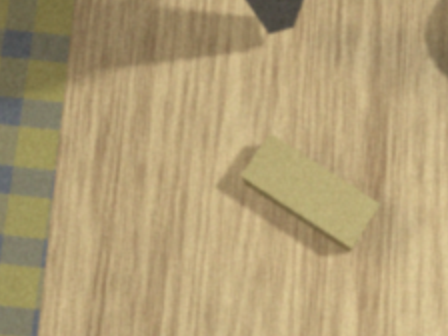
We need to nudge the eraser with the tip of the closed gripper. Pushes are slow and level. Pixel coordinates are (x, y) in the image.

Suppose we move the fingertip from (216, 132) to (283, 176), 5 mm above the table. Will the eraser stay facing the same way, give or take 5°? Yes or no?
Yes
